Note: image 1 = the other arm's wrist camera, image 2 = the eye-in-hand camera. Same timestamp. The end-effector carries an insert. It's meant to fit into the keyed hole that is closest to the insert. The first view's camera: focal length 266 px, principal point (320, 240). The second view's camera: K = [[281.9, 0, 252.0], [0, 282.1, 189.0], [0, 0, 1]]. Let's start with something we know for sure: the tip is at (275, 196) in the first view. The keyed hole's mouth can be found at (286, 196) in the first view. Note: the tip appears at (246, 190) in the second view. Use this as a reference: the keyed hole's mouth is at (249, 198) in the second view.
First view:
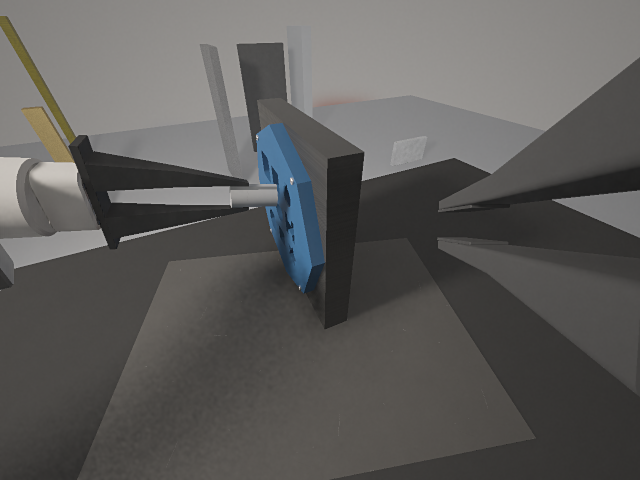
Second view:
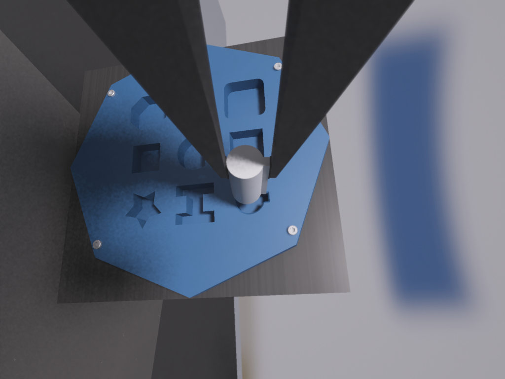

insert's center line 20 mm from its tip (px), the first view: (256, 196)
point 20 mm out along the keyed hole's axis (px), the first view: (268, 200)
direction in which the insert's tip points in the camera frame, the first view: [0.93, -0.07, 0.36]
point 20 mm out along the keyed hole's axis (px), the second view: (243, 191)
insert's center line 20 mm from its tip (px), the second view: (246, 179)
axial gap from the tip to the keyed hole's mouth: 11 mm
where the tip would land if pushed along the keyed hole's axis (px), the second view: (249, 194)
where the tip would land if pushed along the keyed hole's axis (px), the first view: (285, 194)
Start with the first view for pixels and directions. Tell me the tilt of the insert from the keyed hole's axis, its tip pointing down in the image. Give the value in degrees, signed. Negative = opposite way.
11.0
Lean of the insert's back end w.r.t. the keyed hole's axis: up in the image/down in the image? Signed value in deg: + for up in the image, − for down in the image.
11.0
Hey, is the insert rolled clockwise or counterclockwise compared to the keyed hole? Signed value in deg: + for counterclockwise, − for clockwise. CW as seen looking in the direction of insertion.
-2.6
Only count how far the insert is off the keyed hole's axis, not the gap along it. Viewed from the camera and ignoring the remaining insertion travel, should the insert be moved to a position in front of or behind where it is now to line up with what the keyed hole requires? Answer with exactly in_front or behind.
in_front
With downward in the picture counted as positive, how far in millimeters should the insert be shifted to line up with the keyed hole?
+2 mm
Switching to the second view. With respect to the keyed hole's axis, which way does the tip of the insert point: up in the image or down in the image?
down
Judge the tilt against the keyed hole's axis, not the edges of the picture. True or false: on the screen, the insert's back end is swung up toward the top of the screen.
True
